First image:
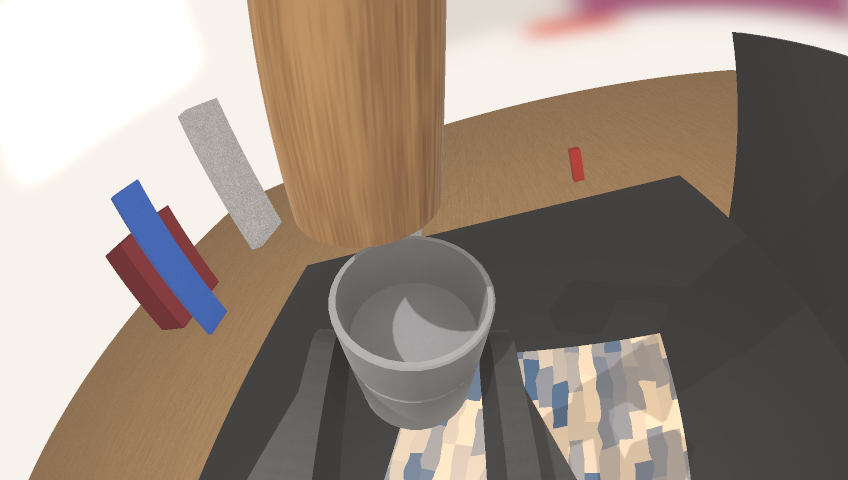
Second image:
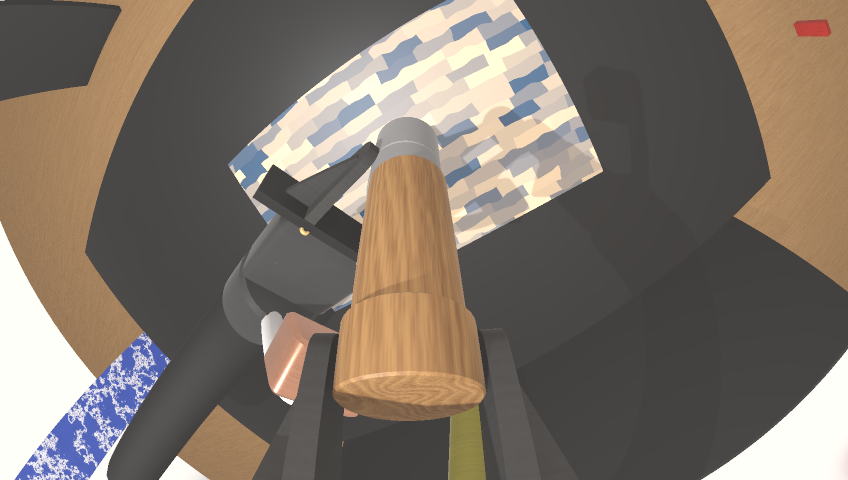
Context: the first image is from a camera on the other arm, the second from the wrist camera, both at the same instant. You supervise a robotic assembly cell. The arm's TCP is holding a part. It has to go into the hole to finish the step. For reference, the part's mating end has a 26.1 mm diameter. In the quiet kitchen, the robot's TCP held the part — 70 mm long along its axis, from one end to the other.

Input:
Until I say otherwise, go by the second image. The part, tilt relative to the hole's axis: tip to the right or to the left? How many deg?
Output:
1° left
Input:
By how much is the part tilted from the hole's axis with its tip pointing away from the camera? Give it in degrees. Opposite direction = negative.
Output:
2
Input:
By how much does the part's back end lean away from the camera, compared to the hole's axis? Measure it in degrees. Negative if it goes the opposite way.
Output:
-2
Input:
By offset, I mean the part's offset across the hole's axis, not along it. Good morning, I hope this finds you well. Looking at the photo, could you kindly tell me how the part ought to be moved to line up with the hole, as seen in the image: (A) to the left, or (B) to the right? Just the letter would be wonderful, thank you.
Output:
A
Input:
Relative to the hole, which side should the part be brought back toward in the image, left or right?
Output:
Left
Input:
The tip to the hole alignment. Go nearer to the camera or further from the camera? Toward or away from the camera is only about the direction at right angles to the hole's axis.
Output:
Further
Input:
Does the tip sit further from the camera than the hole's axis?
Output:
No
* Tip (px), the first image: (366, 196)
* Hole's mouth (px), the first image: (411, 292)
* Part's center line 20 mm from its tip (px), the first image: (353, 83)
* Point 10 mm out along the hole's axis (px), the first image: (409, 253)
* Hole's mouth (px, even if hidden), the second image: (404, 194)
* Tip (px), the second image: (407, 189)
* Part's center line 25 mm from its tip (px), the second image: (407, 240)
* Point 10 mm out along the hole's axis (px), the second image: (403, 211)
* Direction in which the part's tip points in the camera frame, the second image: [-0.04, -0.69, 0.72]
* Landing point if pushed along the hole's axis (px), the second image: (408, 167)
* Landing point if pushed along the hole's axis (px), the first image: (374, 251)
